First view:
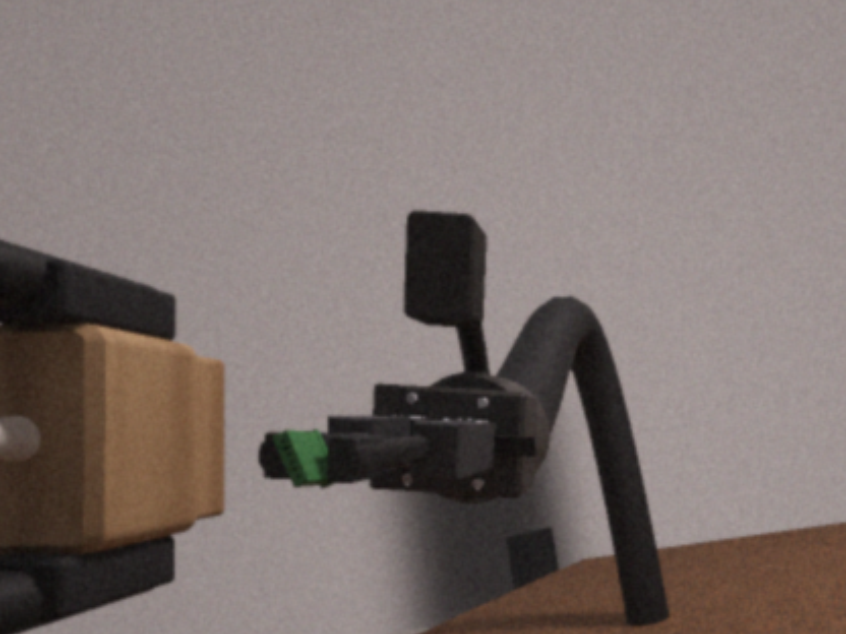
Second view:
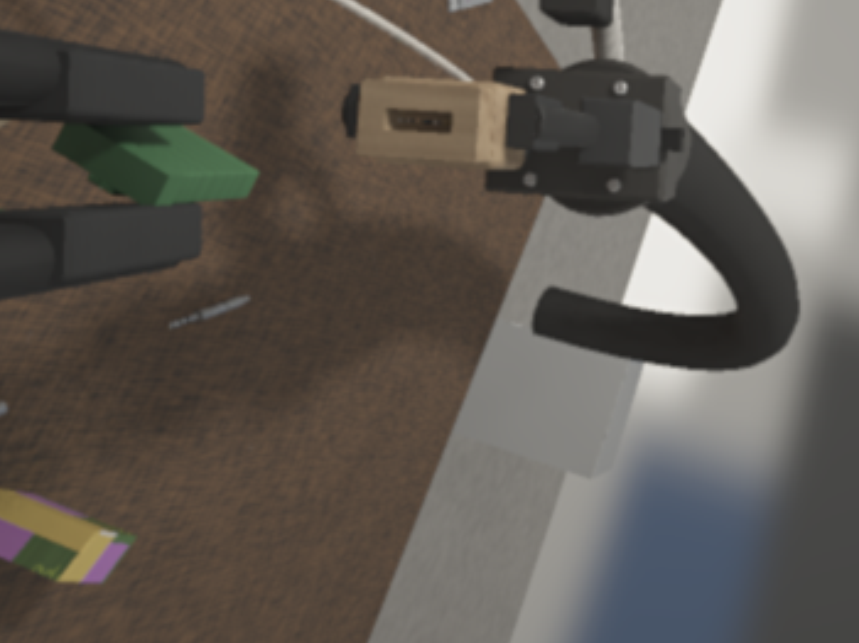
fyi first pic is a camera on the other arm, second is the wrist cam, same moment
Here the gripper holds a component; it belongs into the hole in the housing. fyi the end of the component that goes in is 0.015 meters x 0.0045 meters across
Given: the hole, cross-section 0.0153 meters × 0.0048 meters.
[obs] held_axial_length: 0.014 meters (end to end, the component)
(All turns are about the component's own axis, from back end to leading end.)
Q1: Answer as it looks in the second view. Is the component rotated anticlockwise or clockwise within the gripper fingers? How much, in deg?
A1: Clockwise, 28°
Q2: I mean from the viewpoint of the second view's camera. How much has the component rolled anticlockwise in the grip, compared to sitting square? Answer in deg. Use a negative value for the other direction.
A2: -28
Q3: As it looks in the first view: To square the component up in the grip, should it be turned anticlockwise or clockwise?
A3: Clockwise
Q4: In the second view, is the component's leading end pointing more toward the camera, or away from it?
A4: Away
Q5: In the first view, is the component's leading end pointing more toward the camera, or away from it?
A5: Toward
